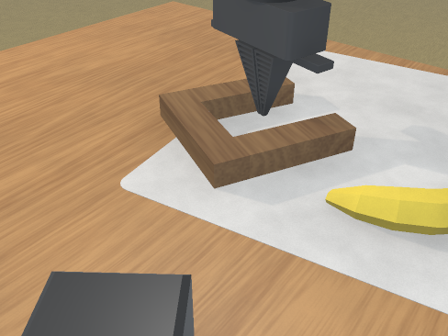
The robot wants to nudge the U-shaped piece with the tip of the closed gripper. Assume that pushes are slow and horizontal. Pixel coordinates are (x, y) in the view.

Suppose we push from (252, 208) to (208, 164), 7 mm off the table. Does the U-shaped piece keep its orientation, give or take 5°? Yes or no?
No
